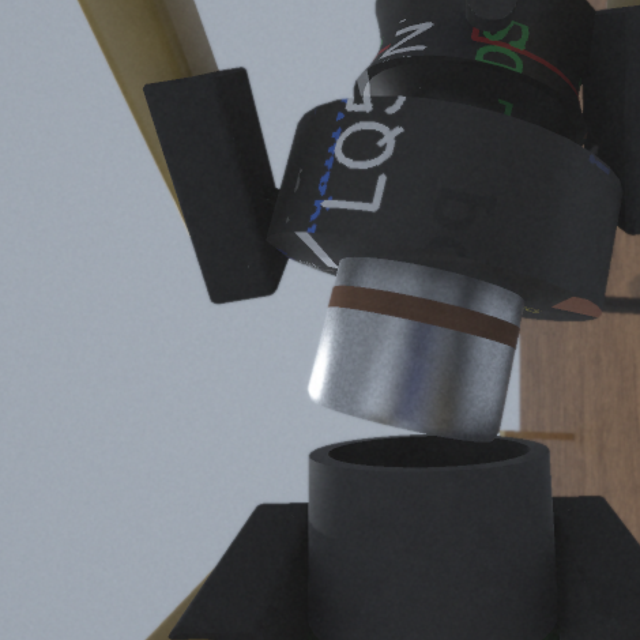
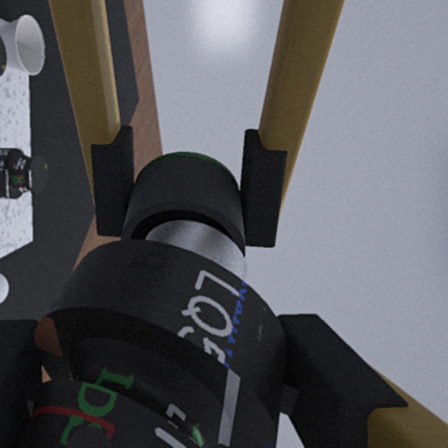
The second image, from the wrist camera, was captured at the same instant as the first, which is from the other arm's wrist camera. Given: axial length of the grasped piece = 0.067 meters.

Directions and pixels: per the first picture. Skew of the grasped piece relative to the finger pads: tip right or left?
left
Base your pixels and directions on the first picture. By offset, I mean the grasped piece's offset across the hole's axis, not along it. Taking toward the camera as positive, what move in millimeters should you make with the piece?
-2 mm
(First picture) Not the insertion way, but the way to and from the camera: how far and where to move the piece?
2 mm farther from the camera
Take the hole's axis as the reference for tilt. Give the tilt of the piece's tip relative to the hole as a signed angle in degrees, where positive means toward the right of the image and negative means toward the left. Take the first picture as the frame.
-14°
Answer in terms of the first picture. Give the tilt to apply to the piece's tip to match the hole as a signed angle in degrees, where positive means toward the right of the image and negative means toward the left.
+14°
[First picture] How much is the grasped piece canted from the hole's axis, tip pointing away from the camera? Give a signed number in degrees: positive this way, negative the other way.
0
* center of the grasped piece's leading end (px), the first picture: (401, 418)
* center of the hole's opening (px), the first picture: (428, 449)
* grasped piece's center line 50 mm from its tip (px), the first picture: (466, 124)
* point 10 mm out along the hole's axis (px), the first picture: (427, 384)
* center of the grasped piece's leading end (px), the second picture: (195, 259)
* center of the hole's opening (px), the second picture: (181, 250)
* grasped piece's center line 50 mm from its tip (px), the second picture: (124, 443)
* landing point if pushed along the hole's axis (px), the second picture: (195, 247)
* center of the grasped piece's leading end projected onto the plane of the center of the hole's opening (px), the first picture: (402, 451)
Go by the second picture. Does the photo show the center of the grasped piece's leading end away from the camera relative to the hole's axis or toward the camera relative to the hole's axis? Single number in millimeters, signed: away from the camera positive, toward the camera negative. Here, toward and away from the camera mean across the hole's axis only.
-2
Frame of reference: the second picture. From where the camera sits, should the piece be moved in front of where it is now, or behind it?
behind
